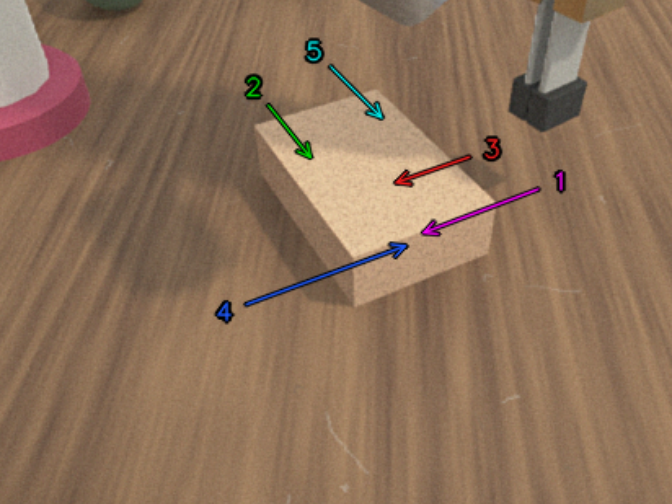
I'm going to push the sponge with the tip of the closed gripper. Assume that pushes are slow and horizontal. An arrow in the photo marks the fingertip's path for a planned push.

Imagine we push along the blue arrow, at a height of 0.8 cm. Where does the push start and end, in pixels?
From (246, 304) to (405, 246)

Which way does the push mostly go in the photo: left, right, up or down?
right

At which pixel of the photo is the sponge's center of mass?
(366, 187)

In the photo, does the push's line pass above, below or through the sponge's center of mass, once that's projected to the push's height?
Below it

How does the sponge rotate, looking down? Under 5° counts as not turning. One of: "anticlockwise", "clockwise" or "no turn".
anticlockwise
